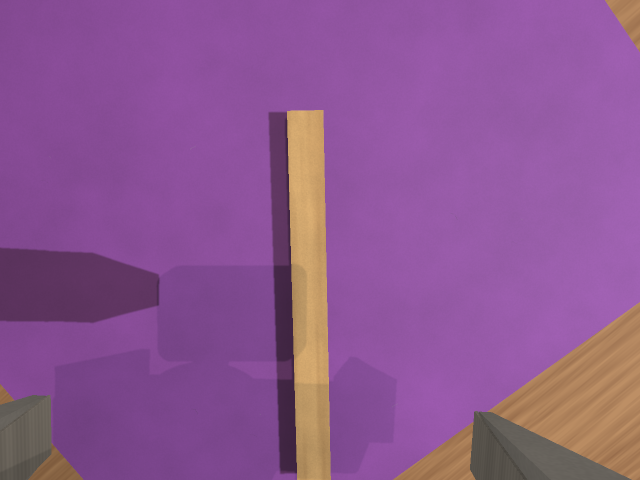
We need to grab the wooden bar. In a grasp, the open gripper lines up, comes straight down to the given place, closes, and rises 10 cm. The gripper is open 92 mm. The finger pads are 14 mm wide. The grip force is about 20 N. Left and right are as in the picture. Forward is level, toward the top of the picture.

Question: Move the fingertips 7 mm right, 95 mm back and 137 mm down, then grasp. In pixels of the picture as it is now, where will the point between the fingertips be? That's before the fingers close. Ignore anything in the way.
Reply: (308, 472)

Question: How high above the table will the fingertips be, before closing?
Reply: 4 mm

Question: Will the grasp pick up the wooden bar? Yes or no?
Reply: Yes
